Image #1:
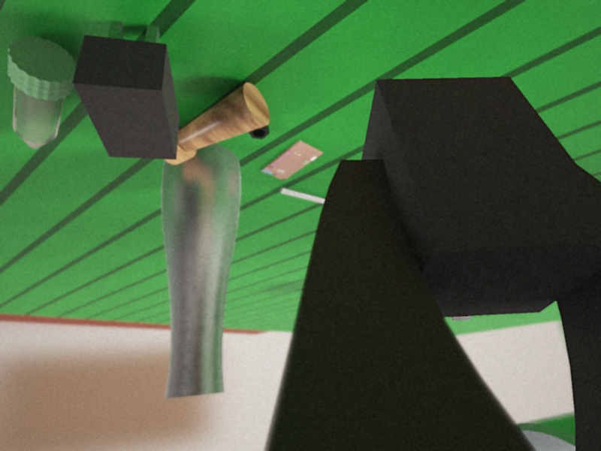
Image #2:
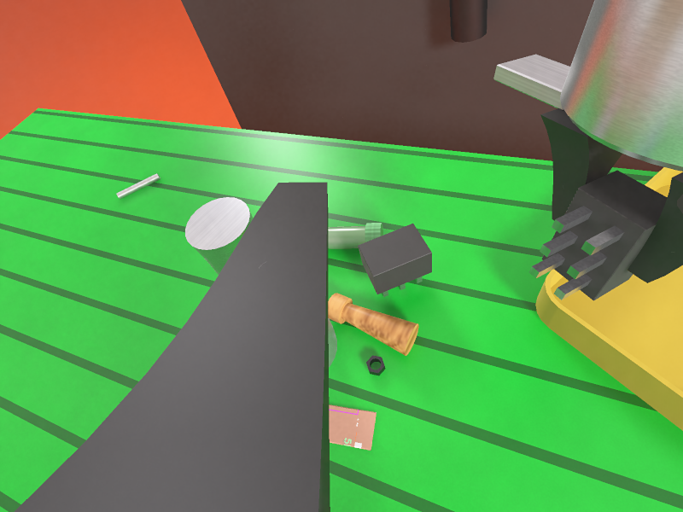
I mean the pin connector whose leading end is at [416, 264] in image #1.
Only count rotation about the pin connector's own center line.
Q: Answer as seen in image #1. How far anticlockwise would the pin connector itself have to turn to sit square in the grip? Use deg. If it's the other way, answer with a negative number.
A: -2
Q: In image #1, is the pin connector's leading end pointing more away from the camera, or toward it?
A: away
